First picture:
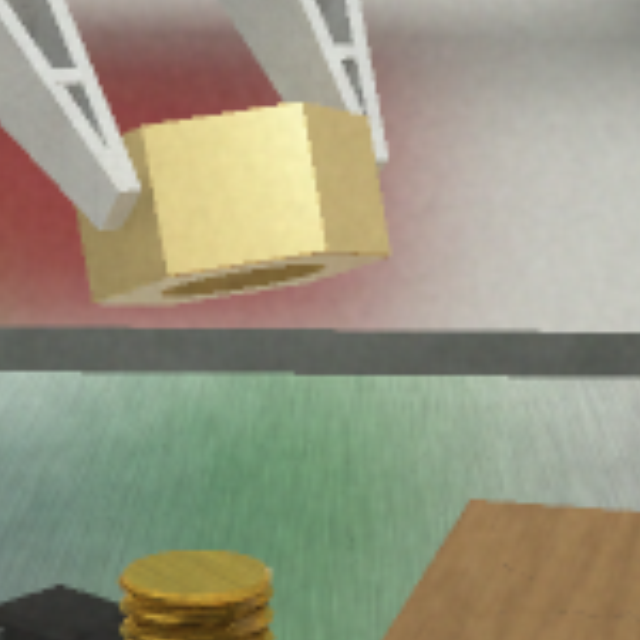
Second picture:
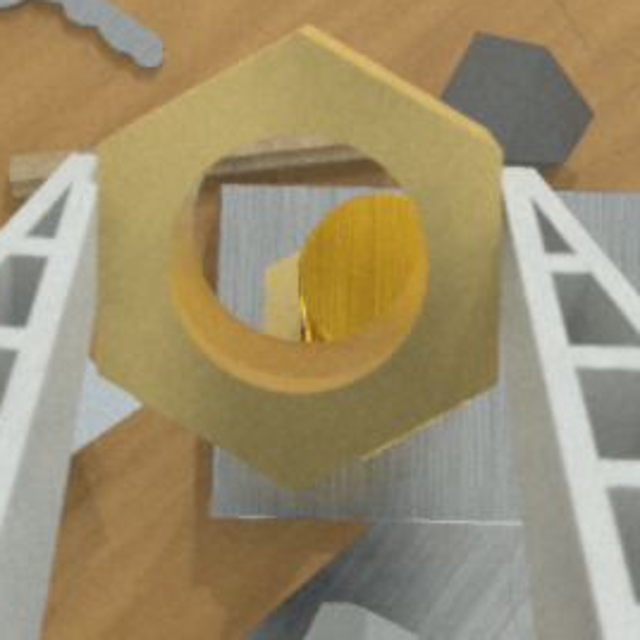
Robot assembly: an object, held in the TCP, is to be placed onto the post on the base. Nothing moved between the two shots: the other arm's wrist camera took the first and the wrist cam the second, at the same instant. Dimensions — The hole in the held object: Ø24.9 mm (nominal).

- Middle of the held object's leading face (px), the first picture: [242, 280]
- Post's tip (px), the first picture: [196, 571]
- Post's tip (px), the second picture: [384, 275]
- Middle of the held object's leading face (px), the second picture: [306, 228]
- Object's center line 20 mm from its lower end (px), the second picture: [297, 263]
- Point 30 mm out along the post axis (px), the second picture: [393, 240]
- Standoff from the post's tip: 42.6 mm
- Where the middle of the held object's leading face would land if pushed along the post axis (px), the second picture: [310, 280]
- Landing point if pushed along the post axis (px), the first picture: [247, 558]
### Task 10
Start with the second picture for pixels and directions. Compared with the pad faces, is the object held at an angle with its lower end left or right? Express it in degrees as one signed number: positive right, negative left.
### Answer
2.5
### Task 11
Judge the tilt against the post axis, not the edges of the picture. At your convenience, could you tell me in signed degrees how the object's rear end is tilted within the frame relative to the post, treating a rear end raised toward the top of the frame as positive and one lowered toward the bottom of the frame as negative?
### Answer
-18.9°
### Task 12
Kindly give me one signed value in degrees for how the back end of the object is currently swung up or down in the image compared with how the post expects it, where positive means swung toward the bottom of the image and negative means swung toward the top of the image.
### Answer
+18.9°
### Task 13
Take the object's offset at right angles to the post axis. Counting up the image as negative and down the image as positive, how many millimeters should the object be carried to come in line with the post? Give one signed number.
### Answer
-0.6 mm
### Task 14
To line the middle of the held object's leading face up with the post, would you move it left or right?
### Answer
Right
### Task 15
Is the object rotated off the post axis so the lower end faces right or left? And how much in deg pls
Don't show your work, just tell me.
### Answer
Right, 1.9°
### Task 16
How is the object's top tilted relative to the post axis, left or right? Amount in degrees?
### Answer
Left, 1.9°
